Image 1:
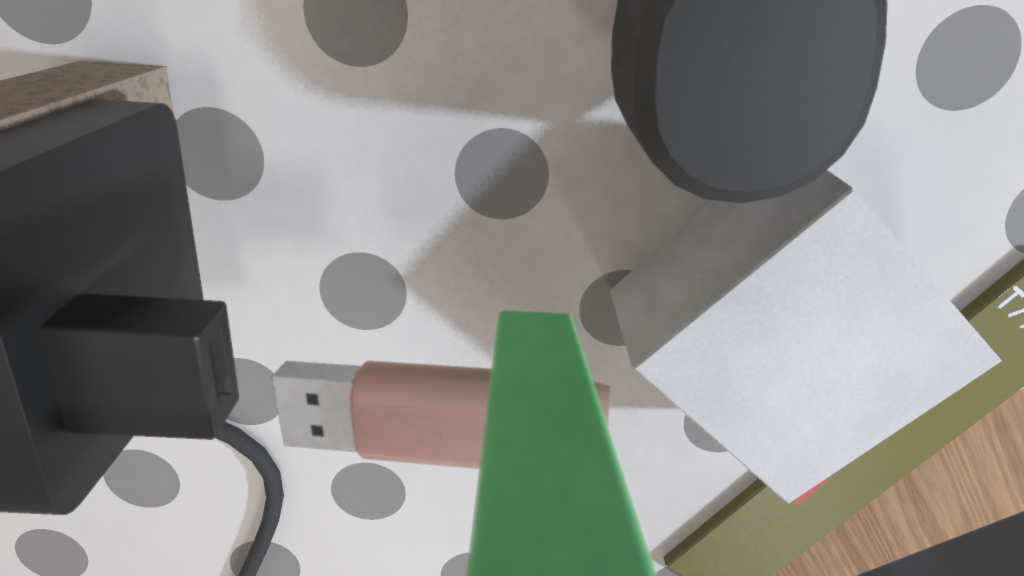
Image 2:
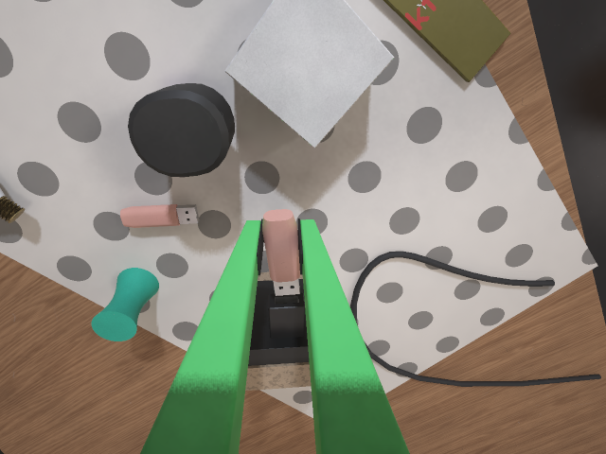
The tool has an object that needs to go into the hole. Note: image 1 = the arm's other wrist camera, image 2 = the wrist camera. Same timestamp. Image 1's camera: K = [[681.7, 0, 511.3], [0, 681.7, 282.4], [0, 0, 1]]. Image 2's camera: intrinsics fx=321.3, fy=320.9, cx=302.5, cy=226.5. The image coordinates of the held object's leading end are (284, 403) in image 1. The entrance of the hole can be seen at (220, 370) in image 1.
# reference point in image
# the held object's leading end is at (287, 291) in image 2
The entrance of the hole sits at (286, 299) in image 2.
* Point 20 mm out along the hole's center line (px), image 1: (351, 376)
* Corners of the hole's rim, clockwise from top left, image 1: (221, 326), (231, 394), (219, 413), (208, 343)
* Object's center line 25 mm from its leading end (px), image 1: (452, 416)
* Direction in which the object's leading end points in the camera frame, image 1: [-0.99, -0.05, 0.14]
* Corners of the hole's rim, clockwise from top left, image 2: (274, 297), (298, 296), (298, 302), (274, 303)
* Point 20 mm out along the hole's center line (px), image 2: (286, 269)
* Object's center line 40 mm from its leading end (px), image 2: (279, 227)
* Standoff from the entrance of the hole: 11.8 mm
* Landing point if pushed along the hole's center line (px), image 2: (287, 309)
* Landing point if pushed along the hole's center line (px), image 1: (201, 399)
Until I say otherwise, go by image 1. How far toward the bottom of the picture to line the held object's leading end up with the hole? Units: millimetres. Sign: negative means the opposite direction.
-4.4
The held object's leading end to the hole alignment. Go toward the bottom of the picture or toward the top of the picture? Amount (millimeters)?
Up, 4.4 mm
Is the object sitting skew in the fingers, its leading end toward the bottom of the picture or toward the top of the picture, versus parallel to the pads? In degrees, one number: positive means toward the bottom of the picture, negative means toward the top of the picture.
4
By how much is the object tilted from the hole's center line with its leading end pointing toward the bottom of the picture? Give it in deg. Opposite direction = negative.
-1
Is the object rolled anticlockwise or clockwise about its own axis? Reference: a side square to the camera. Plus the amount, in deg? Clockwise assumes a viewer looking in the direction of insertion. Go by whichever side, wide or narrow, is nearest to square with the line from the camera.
Anticlockwise, 35°
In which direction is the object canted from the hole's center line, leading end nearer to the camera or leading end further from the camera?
Further
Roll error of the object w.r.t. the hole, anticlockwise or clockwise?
Clockwise
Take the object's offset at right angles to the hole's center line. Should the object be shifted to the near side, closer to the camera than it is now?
No
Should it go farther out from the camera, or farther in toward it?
Farther out from the camera, 5.6 mm.
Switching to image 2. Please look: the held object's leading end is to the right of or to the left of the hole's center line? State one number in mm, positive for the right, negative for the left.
0.6
